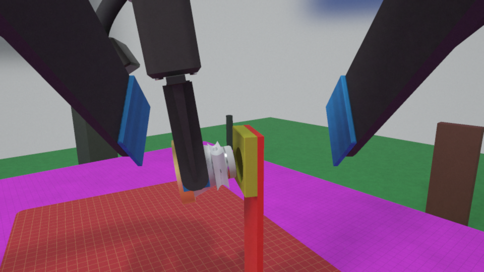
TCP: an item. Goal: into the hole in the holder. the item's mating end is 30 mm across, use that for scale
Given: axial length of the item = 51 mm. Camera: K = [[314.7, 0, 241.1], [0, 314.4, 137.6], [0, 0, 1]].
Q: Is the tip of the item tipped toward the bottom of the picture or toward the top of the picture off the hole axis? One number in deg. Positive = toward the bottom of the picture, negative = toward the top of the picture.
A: -7
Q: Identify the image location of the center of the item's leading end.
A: (233, 161)
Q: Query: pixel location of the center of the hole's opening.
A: (239, 165)
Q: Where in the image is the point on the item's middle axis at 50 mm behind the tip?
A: (178, 171)
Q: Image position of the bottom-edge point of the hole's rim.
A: (240, 183)
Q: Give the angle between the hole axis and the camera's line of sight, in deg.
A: 79 degrees
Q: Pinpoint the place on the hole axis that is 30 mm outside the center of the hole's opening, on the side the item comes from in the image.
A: (205, 167)
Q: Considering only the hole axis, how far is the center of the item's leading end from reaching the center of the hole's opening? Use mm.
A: 3.6 mm
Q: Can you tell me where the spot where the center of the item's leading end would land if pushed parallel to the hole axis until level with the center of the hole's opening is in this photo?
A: (236, 161)
